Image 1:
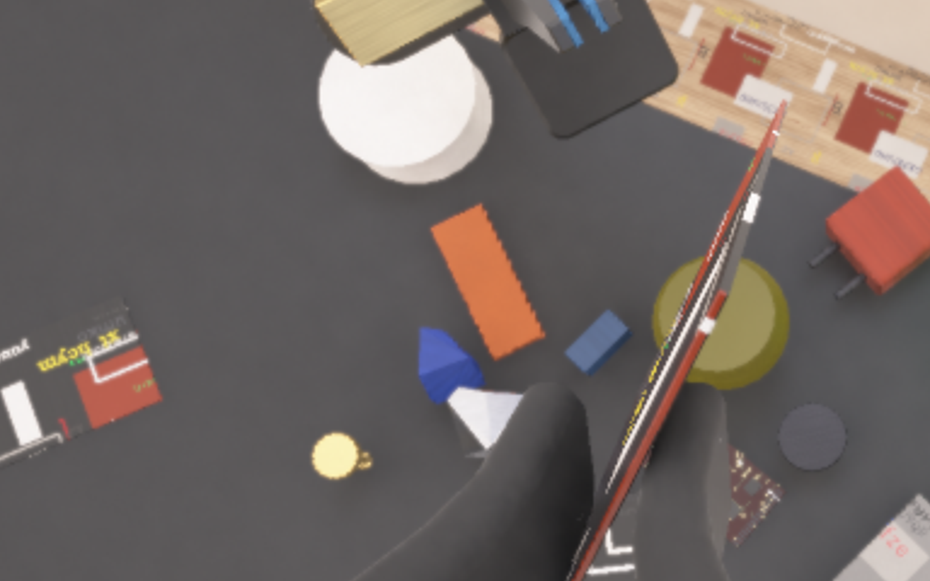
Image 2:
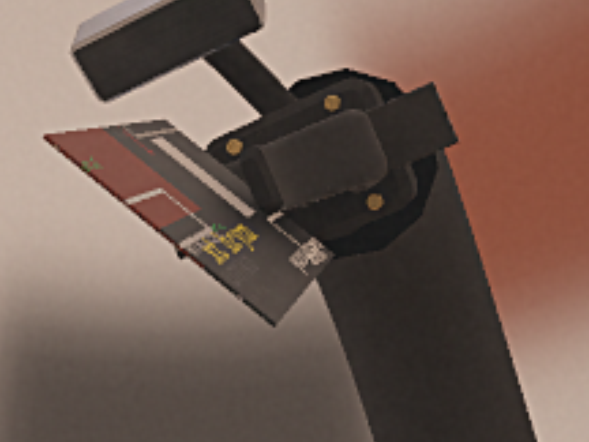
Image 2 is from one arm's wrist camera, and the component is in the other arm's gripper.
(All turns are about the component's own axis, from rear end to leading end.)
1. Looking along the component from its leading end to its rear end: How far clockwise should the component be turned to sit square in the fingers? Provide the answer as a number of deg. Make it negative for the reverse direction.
28.2
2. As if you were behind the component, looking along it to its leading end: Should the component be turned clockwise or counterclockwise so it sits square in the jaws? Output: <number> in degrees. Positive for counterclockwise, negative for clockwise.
28.2
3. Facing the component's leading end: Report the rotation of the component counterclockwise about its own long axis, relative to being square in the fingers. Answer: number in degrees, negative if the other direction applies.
28.2
